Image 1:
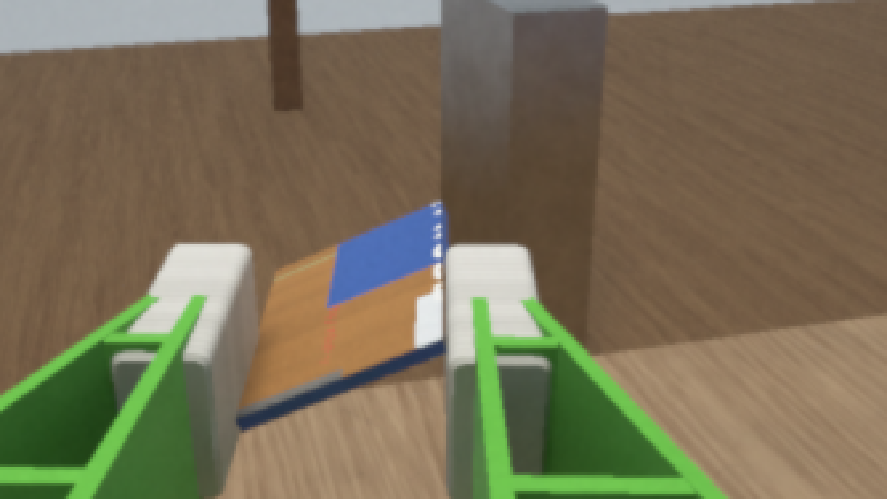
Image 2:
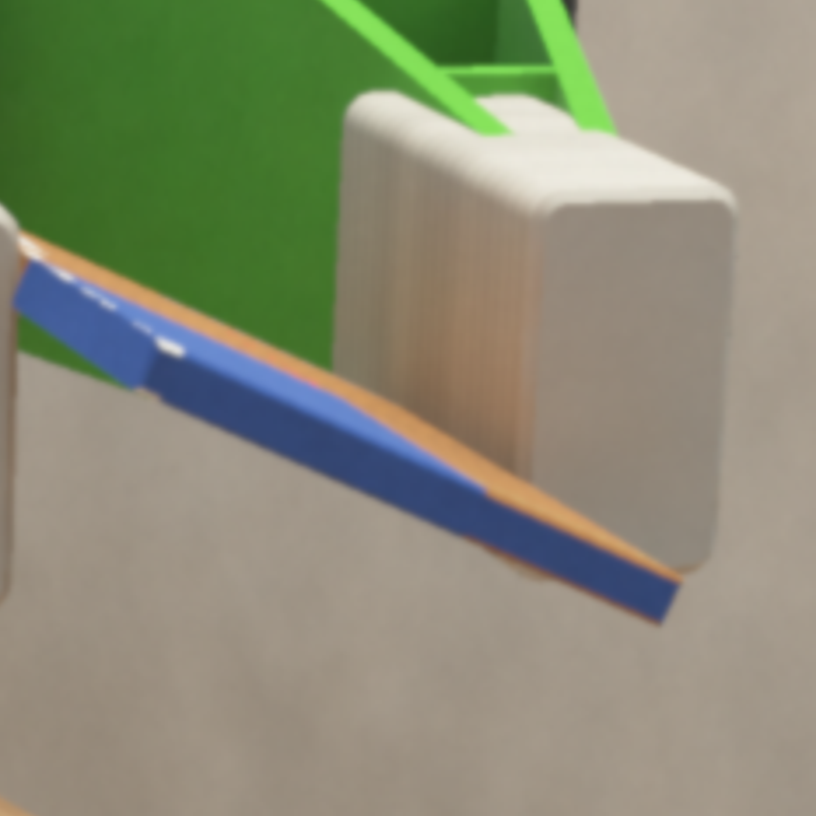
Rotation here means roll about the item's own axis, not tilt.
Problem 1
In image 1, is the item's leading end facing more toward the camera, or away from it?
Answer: Away
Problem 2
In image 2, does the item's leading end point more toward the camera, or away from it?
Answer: Toward
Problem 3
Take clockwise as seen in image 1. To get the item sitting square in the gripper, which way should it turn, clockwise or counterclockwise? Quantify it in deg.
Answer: 25.3° clockwise
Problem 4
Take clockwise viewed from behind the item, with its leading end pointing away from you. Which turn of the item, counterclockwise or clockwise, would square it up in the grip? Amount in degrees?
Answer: 25.3° clockwise
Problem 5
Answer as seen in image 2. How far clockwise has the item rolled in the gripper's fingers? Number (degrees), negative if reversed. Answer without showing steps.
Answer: +25.3
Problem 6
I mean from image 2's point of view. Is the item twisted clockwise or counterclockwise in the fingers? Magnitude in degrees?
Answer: 25.3° clockwise
